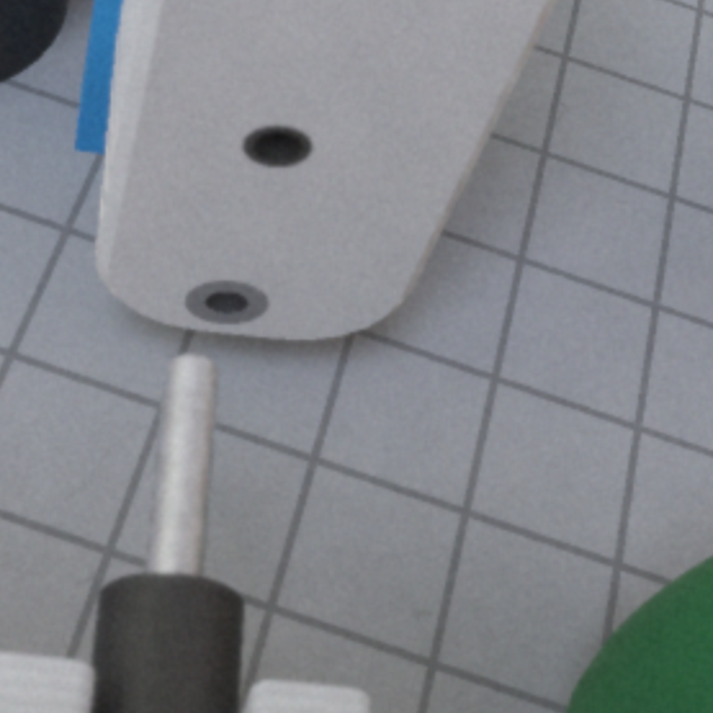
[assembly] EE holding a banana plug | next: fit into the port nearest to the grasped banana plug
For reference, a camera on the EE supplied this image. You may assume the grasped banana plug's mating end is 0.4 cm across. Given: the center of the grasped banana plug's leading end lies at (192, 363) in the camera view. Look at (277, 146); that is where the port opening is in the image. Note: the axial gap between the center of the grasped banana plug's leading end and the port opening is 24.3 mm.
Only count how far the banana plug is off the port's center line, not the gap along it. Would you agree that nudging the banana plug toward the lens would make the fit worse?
Yes
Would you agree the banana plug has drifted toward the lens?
Yes
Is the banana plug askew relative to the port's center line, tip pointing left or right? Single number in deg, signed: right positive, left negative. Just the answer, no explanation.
1.8
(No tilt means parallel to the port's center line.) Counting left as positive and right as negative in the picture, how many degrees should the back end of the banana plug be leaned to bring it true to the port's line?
-1.8°
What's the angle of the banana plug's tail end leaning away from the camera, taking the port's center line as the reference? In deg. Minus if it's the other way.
-1.1
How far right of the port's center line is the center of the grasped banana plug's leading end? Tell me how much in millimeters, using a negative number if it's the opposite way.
-6
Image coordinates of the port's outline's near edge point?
(278, 131)
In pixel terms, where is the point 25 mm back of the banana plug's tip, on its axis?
(162, 708)
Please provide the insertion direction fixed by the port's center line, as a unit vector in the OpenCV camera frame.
[0.00, -0.80, 0.60]
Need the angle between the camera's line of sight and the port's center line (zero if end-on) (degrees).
53.4°
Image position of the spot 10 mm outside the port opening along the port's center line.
(276, 245)
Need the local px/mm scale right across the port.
11.7
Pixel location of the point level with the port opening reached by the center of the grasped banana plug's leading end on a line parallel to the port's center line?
(205, 102)
